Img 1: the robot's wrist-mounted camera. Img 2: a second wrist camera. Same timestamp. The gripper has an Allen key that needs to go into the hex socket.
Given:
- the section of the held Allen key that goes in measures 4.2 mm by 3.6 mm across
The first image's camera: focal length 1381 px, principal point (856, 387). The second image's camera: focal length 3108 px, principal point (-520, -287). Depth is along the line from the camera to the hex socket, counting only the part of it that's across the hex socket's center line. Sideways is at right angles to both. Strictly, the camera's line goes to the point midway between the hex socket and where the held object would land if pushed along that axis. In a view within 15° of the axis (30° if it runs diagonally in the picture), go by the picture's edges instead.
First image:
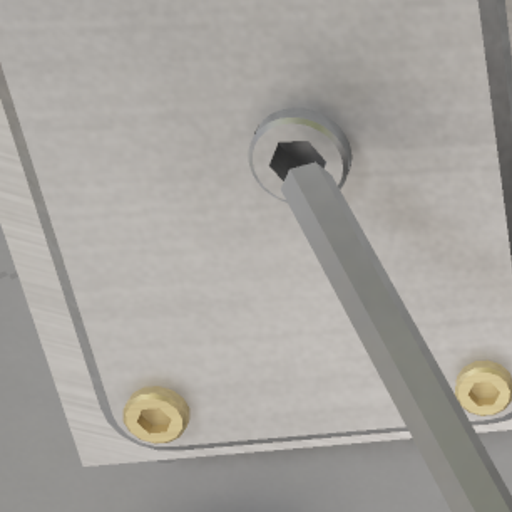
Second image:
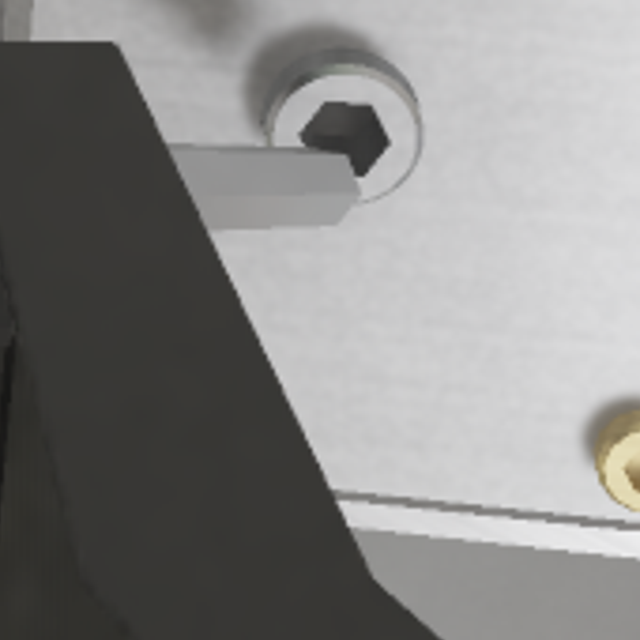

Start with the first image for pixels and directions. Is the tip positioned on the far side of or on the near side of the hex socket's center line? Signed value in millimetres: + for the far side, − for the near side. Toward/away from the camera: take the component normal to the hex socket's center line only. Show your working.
The first image: tip at (305, 180), hex socket at (298, 164)
The second image: tip at (323, 186), hex socket at (344, 138)
Let g be the gap along the axis, d the offset away from the first image's camera, and s the offset to the right in the first image
s ≈ 1.0 mm
In the first image it looks 1.0 mm out along the axis: 0.41 g + 0.91 d - 0.01 s = 1.0
In the second image it looks 2.2 mm out along the axis: 0.41 g - 0.66 d - 0.63 s = 2.2
Solving: g = 5.0 mm, d = -1.2 mm
So: -1.2
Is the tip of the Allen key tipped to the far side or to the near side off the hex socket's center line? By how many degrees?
near side, 8°
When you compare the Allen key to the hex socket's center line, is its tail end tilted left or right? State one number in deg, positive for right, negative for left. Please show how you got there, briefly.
Tip at (305, 180)
30 mm back along its center line: (450, 445)
If it were straight, that would be at (234, 364)
The difference has a component of 236.7 px right
At about 15.4 px/mm, that's 236.7 / 15.4 = 15.4 mm
Its tail end leans asin(15.4 / 30) = 31° that way, so its tip points left
So: 31
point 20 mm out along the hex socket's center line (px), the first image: (255, 269)
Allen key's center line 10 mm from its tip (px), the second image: (259, 186)
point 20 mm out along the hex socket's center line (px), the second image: (379, 315)
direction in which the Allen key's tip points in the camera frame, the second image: [0.53, 0.13, 0.84]
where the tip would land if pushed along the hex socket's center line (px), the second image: (316, 146)
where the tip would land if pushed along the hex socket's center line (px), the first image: (314, 156)
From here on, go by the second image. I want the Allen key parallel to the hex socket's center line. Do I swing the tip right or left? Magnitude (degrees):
left, 17°
